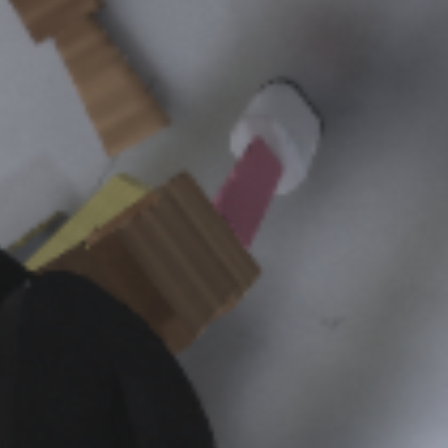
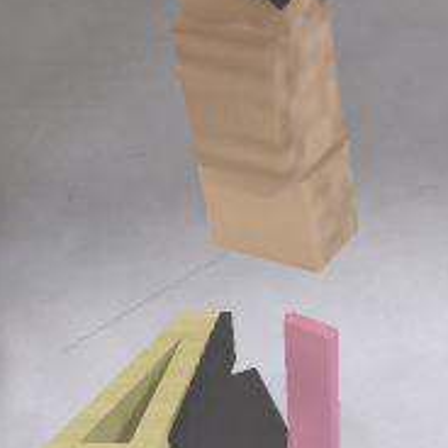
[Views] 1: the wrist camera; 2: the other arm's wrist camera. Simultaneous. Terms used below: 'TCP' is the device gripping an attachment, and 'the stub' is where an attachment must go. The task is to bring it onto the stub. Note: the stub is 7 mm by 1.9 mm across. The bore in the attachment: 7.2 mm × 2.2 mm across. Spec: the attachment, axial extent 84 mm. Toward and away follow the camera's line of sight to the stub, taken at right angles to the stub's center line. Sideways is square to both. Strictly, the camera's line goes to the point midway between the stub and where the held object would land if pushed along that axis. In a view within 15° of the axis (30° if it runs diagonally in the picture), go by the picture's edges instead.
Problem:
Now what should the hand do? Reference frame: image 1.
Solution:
Tilt the attachment's rear end 6° right, pivoting on its leading end. Shift the attachment 3 mm right and 1 mm away from the camera. Then guide it straight on.
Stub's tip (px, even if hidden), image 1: (225, 233)
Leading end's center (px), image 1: (192, 243)
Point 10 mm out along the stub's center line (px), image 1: (210, 260)
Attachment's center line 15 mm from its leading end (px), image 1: (150, 279)
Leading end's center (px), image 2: (286, 237)
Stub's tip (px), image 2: (310, 321)
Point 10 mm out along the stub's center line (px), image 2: (308, 254)
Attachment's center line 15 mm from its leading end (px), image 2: (268, 125)
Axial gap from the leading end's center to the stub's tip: 11 mm
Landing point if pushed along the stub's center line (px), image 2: (289, 313)
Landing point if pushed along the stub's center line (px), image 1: (211, 214)

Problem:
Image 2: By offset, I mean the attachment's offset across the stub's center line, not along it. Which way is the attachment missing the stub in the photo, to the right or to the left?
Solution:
It's missing it to the left.

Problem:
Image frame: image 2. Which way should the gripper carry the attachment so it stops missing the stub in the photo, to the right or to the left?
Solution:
It should carry it to the right.

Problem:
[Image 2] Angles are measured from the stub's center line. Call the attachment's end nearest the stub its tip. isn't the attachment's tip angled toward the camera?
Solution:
yes

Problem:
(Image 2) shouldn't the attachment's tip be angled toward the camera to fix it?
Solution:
no
